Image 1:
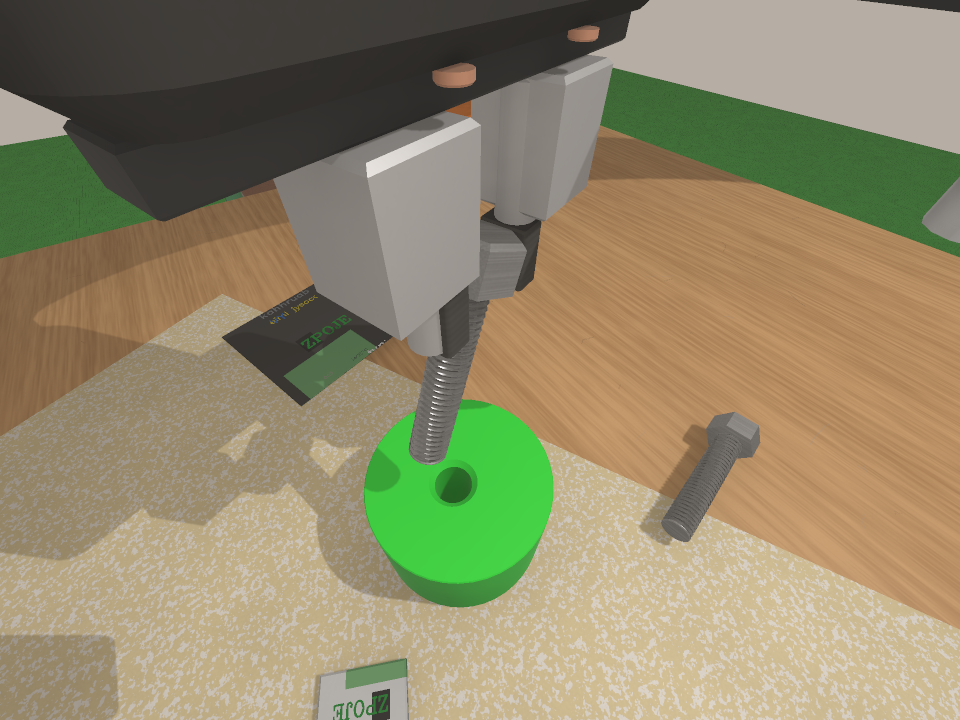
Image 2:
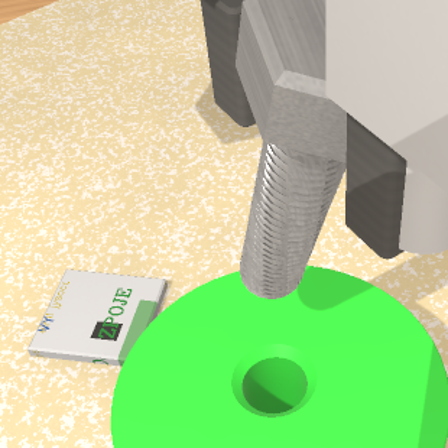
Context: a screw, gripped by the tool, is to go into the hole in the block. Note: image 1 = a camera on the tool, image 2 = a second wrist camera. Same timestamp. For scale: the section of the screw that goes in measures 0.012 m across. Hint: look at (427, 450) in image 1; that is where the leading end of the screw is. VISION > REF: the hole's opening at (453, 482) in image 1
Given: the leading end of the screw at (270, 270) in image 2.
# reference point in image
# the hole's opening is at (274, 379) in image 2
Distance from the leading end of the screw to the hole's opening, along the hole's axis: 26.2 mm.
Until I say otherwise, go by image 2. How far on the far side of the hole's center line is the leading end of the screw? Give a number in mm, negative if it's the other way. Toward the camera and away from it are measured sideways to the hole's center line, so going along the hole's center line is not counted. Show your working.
Image 2: tip at (270, 270), hole at (274, 379)
Image 1: tip at (427, 450), hole at (453, 482)
Let g be the gap along the axis, d the offset away from image 2's camera, and s the offset to the right in image 2
s ≈ 1.4 mm
In image 2 it looks 19.8 mm out along the axis: 0.54 g + 0.84 d - 0.01 s = 19.8
In image 1 it looks -6.9 mm across the axis (right is positive): -0.96 d - 0.28 s = -6.9
Solving: g = 26.1 mm, d = 6.8 mm
Final answer: 6.8
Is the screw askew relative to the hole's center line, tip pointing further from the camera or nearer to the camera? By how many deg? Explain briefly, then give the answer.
If it were straight, the screw would be seen about 41° from end-on
It's seen about 23° from end-on
Its upper end leans 41 - 23 = 18° nearer to the camera, so its tip points further from the camera
Final answer: 18° further
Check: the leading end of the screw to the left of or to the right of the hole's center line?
right
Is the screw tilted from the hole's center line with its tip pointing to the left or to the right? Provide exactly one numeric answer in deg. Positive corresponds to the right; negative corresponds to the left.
-8
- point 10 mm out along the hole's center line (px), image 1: (451, 469)
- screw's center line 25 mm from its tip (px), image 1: (442, 387)
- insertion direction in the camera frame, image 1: [0.00, 0.67, 0.74]
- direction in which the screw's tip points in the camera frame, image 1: [-0.23, 0.83, 0.51]
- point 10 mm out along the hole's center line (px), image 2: (271, 351)
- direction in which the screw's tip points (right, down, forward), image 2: [-0.19, 0.41, 0.89]
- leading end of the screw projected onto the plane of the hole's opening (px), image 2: (278, 351)
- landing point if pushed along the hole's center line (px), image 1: (434, 486)
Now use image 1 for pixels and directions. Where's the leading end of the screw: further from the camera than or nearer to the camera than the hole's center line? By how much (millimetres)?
0.2 mm nearer
